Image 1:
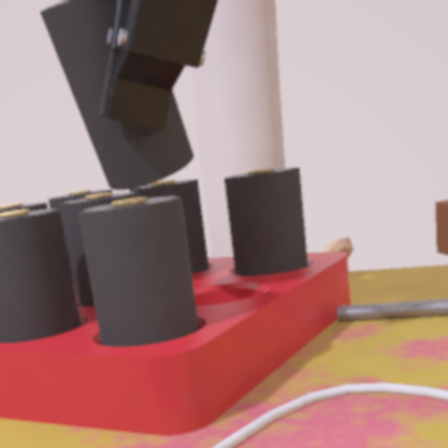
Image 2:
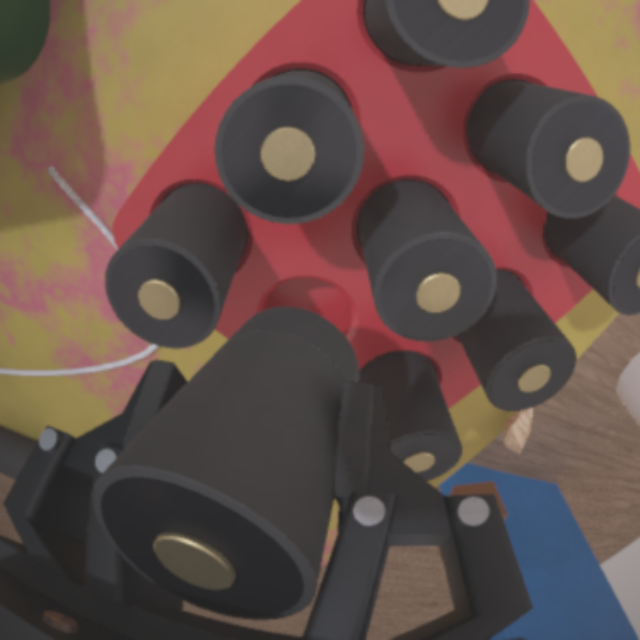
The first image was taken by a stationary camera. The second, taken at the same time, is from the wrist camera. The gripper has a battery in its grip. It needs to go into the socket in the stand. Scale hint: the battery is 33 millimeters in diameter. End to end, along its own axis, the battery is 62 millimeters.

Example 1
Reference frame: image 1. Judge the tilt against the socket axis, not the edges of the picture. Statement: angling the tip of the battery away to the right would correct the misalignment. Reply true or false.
false
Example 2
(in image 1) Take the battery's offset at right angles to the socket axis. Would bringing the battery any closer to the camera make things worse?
Yes
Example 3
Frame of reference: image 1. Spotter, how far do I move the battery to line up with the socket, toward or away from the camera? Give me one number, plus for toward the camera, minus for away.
-6.3 mm
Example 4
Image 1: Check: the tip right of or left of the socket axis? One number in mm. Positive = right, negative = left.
-19.3
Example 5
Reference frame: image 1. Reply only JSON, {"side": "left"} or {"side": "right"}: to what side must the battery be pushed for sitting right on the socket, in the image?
{"side": "right"}
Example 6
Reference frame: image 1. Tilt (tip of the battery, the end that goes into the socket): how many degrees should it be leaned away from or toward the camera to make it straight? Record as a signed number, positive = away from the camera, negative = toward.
-14°
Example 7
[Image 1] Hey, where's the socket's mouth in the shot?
(219, 293)
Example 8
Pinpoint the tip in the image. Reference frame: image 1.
(151, 171)
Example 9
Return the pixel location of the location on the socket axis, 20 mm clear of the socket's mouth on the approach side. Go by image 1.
(213, 242)
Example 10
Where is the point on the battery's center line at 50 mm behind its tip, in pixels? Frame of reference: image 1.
(99, 28)
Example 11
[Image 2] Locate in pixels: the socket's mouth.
(307, 320)
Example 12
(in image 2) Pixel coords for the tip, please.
(293, 367)
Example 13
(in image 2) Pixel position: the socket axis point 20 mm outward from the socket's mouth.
(306, 354)
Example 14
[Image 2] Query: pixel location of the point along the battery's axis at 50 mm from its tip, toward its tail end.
(221, 508)
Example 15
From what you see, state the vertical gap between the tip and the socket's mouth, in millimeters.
49.7 mm
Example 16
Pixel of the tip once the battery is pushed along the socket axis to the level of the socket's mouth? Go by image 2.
(299, 272)
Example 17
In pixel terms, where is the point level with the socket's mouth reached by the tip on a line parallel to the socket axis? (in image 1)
(170, 303)
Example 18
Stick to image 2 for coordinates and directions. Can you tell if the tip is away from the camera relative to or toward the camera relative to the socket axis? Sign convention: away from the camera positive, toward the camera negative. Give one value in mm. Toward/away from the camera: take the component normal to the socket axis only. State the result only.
-20.0
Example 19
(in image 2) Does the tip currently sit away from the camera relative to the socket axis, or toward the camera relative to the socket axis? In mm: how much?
Toward, 20.0 mm
